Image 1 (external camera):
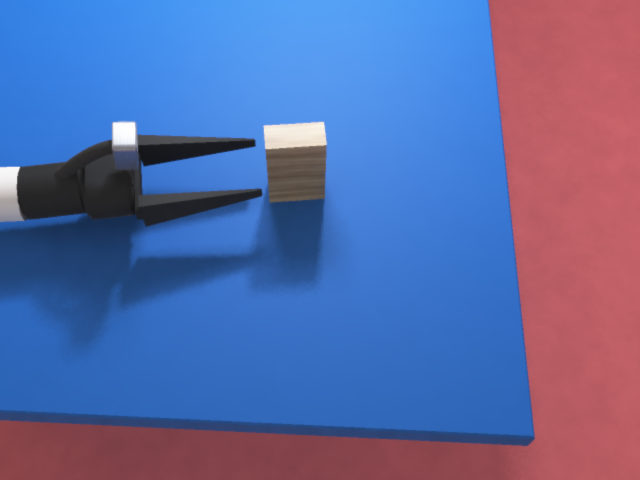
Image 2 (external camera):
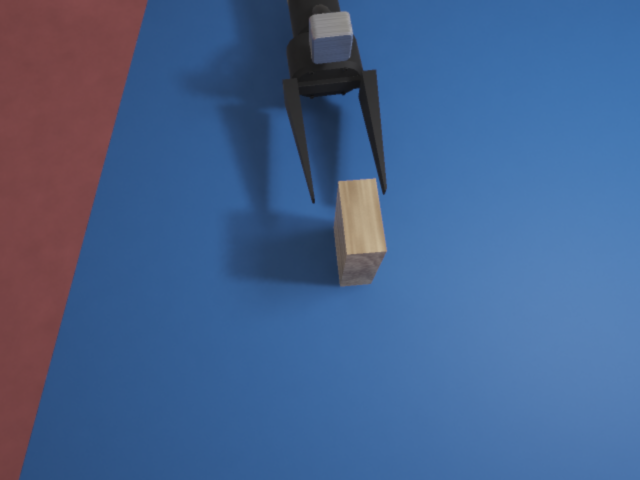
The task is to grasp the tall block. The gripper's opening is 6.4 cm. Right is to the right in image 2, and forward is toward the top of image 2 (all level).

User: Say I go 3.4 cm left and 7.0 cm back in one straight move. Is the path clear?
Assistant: No
